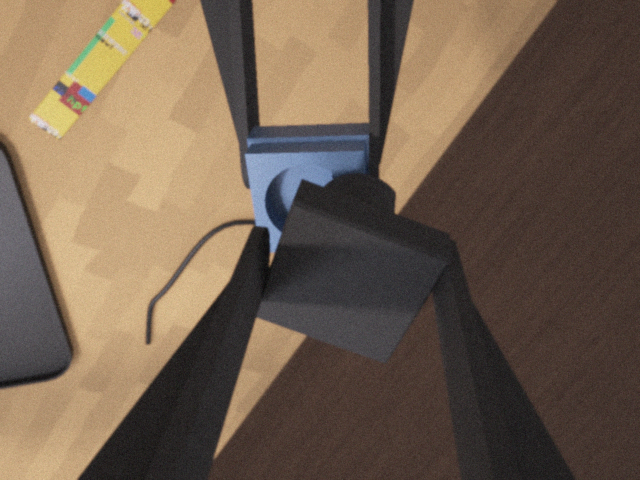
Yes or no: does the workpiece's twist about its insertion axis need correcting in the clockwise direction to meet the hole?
No
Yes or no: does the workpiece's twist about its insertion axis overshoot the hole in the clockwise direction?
Yes
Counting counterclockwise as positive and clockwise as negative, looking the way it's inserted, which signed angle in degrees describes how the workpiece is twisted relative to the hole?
-22°
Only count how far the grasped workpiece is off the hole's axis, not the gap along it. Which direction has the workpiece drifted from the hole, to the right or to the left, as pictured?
It has drifted to the right.
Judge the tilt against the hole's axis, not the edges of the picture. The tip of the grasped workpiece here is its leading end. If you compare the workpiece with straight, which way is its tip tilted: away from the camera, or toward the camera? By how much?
Toward the camera, 2 degrees
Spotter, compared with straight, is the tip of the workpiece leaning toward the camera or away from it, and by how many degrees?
Toward the camera, 2°
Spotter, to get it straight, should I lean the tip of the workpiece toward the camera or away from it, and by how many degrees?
Away from the camera, 2°
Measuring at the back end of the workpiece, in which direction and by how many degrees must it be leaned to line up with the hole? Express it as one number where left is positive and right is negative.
-3°
